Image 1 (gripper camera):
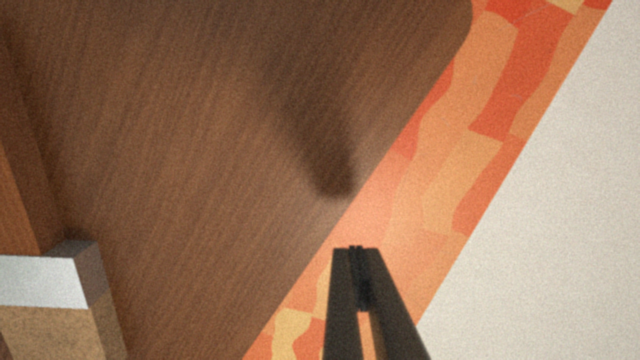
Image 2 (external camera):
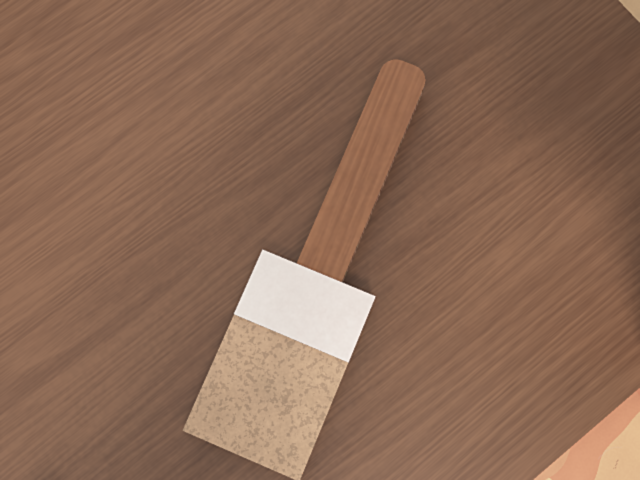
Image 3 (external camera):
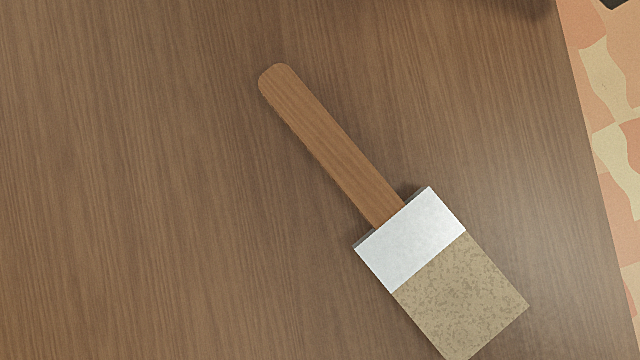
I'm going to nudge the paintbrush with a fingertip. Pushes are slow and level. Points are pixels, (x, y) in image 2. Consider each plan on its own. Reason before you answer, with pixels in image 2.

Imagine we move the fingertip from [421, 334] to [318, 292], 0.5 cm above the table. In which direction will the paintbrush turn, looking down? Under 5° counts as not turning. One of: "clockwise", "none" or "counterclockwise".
Center of mass: [313, 288]
The line of the push goes through the center of mass.
That leaves almost no lever to turn it.
Answer: none

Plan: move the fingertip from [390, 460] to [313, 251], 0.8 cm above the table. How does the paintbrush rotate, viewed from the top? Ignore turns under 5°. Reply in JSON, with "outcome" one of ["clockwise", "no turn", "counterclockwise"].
Center of mass: [313, 288]
Looking along the push, its line passes 0.5 cm right of the center of mass.
The fingertip meets that side 47° from head-on, so it slides along it, and the force ends up near the center of mass.
Answer: {"outcome": "no turn"}
